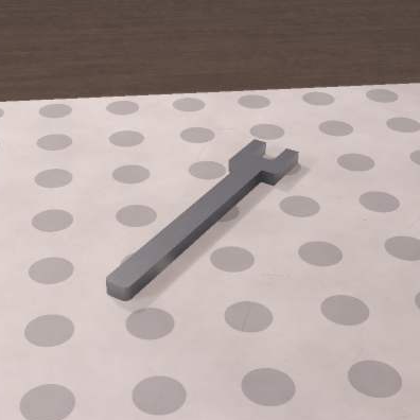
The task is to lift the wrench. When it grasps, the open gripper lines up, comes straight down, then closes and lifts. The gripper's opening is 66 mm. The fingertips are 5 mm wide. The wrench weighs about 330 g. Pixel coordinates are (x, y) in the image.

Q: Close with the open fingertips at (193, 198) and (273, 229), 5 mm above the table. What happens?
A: It's held firmly, and lifts cleanly.
